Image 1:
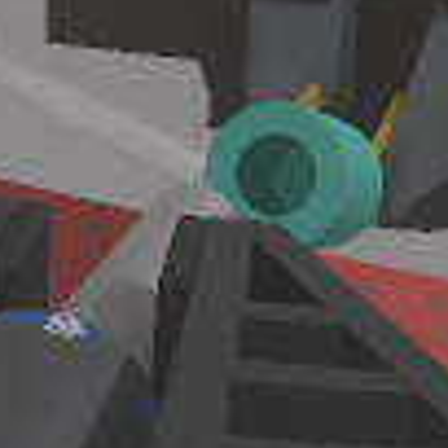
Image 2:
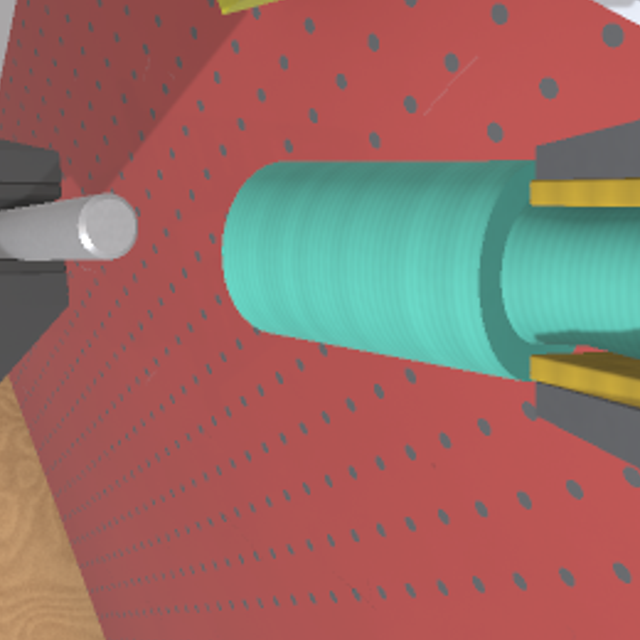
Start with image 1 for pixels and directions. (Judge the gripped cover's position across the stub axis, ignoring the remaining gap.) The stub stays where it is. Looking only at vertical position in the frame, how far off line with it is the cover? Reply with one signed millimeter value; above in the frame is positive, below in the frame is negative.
-2.3 mm

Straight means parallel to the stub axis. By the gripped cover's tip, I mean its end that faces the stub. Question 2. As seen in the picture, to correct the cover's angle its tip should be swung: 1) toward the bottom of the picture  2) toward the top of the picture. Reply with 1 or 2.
1

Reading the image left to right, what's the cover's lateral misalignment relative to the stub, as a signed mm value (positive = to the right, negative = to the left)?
+3.0 mm

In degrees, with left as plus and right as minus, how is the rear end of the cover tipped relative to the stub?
-4°

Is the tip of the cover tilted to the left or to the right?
The tip is tilted to the left.
